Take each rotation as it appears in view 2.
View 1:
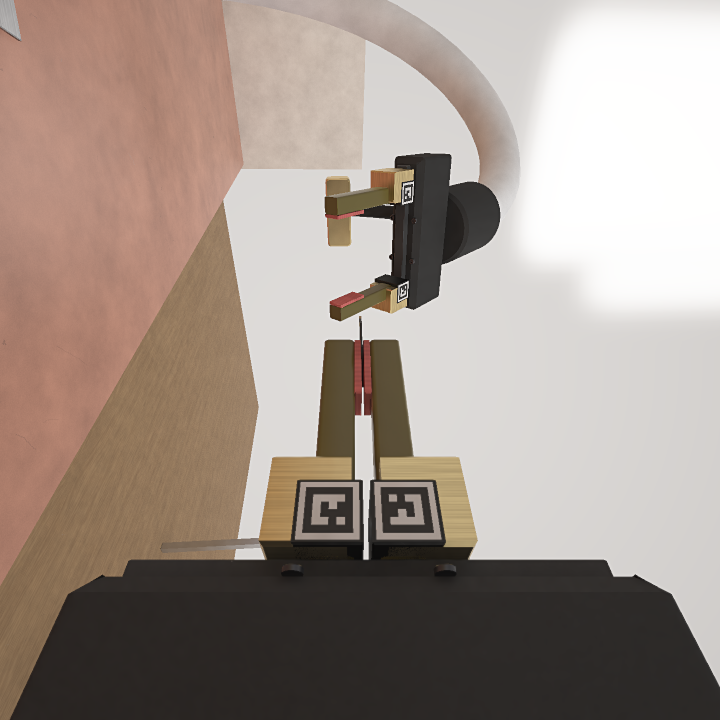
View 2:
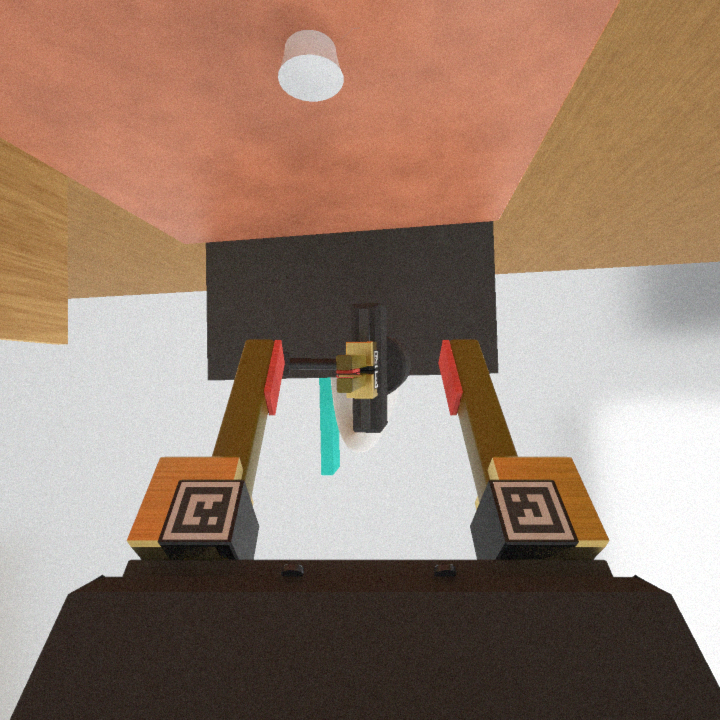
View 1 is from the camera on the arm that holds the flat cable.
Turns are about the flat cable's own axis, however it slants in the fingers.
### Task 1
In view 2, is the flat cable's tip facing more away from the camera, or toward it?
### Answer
Toward
